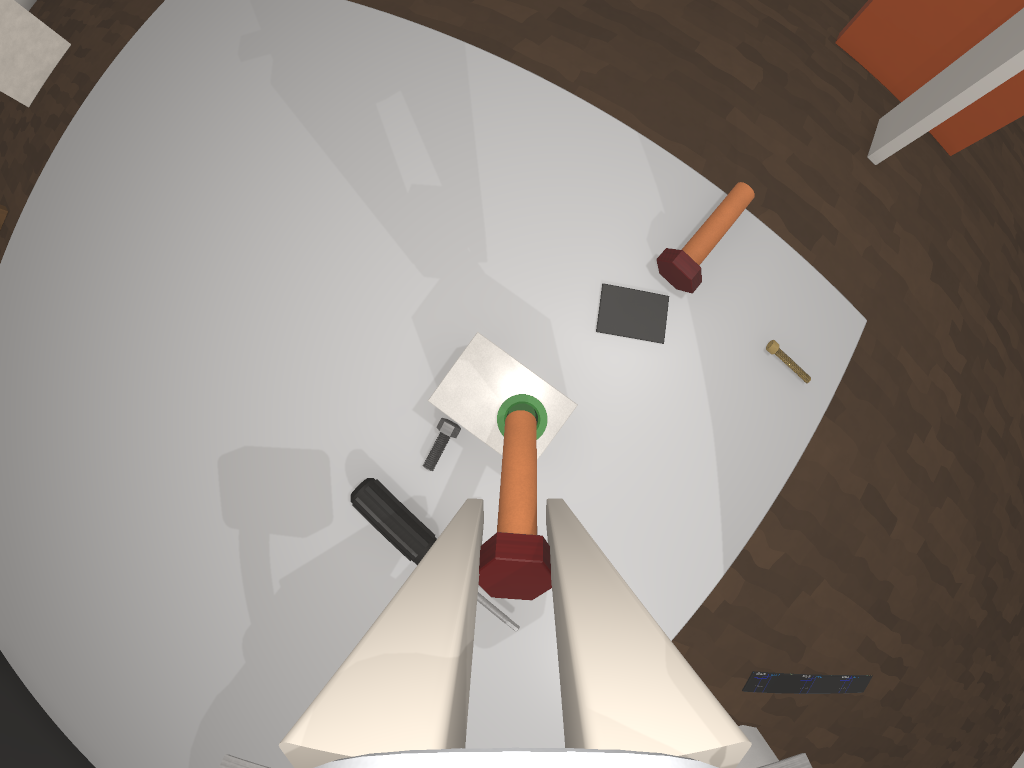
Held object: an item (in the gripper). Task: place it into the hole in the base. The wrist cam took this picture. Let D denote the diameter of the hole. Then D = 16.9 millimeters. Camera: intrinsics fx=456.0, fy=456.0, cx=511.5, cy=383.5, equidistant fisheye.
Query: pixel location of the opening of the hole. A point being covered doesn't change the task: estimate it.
[522, 419]
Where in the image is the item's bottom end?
[520, 422]
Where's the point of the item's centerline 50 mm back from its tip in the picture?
[518, 497]
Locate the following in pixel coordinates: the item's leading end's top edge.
[520, 410]
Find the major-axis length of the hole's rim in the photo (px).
32 px
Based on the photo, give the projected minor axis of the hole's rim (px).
32 px
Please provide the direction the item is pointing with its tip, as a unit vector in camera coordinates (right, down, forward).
[0.04, -0.56, 0.83]
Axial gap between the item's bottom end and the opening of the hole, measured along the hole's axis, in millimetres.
Hard to tell when looking along the axis: probably 0 to 23 mm. A side view would settle it.
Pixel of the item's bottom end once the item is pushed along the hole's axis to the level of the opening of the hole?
[520, 421]
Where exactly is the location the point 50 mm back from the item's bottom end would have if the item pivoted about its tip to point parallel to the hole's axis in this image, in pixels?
[521, 431]
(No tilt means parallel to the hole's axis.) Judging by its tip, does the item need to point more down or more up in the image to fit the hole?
down
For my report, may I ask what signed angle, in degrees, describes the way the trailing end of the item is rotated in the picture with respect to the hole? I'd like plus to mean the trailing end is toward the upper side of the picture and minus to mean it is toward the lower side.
-35°
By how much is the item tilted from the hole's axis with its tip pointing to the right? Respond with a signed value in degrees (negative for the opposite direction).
1
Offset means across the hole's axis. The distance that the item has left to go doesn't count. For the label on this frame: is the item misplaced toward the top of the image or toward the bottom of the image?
Bottom
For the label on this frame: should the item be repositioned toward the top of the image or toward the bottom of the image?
Top
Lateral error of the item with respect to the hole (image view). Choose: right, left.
Left
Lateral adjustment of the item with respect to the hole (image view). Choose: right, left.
Right
